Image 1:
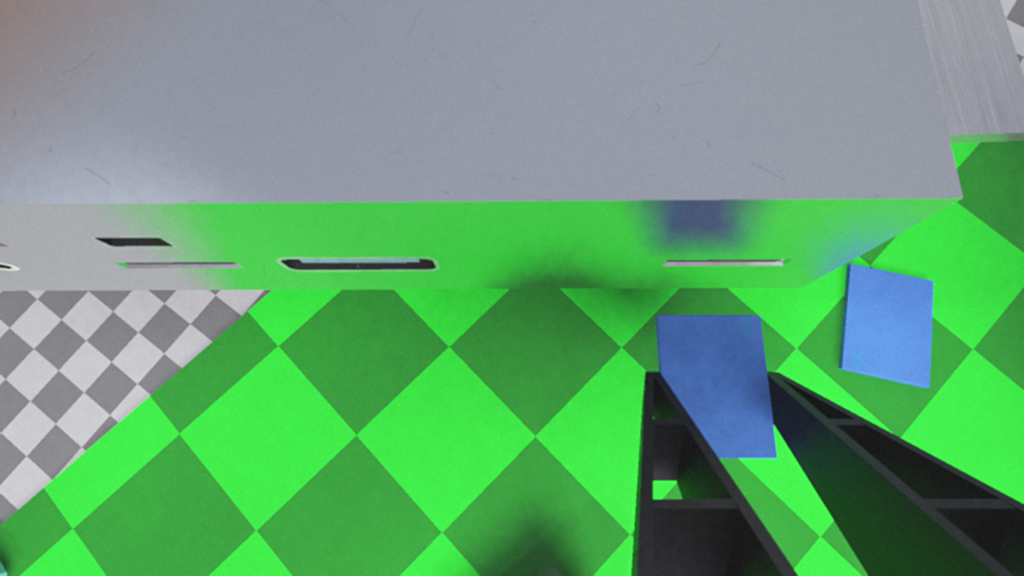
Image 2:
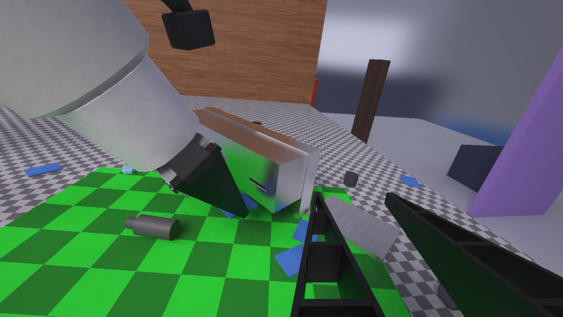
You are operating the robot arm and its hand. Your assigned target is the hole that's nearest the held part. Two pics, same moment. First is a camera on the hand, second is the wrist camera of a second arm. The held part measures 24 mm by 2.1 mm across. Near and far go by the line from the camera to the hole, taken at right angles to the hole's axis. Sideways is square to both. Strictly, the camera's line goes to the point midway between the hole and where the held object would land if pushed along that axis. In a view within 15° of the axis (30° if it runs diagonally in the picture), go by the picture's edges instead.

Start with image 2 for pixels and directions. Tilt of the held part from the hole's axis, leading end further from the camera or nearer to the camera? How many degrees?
0°
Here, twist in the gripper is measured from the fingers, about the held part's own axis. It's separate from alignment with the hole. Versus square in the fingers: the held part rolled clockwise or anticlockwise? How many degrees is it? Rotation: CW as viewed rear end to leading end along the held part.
0°
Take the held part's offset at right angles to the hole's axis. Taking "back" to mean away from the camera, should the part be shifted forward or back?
forward
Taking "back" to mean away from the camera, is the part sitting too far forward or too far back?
too far back
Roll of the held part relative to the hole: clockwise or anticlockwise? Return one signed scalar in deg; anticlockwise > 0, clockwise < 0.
-2
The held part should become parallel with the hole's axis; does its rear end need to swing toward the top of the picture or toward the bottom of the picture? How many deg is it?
0°
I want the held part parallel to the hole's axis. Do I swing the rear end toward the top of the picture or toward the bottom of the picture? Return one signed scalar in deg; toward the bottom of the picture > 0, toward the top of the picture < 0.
0
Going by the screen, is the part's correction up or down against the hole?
The correction is up on the screen.
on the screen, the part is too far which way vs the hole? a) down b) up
a
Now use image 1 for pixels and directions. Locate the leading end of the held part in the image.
[707, 315]
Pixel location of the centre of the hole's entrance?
[726, 262]
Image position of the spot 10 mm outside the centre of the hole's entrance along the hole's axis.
[731, 308]
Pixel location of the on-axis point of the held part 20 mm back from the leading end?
[715, 402]
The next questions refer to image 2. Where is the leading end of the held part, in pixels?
[250, 199]
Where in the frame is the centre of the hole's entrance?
[257, 184]
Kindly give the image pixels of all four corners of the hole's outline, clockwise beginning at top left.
[249, 178], [266, 188], [265, 191], [249, 180]
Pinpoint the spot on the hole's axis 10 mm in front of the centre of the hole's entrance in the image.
[249, 187]
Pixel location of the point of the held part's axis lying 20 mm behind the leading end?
[233, 206]
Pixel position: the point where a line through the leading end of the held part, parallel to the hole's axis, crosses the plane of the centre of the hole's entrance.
[256, 196]
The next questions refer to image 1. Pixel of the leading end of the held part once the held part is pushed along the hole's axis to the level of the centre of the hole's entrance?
[704, 281]
